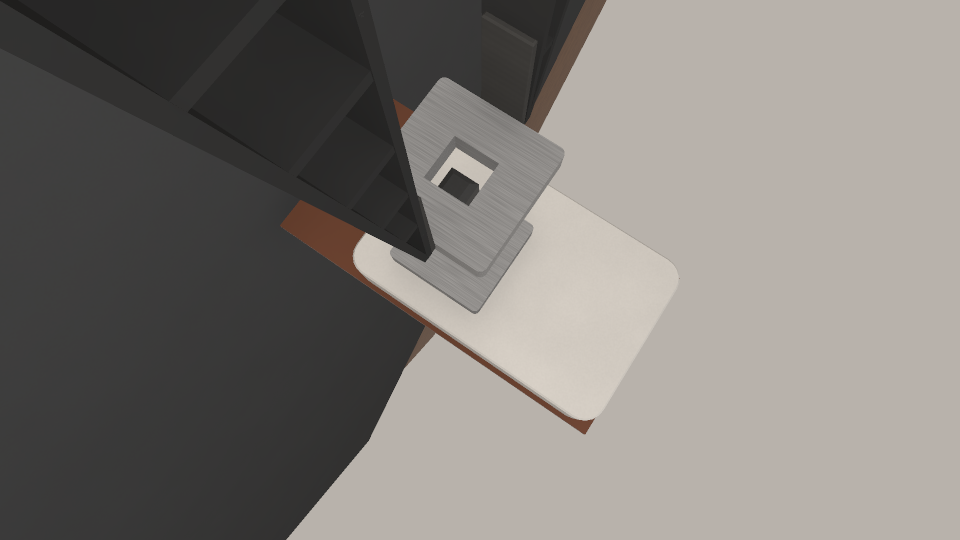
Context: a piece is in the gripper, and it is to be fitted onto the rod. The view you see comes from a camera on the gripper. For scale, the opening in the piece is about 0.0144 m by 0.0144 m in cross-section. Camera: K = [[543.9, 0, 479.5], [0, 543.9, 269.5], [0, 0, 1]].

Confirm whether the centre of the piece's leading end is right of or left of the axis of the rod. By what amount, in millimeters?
right, 2.0 mm
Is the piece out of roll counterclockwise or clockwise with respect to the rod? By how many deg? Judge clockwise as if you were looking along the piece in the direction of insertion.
0°
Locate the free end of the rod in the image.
(455, 186)
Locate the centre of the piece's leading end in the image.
(462, 180)
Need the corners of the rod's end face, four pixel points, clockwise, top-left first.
(453, 173), (469, 183), (458, 198), (442, 188)
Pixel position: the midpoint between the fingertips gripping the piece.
(459, 174)
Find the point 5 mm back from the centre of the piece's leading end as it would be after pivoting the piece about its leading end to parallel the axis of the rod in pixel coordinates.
(461, 173)
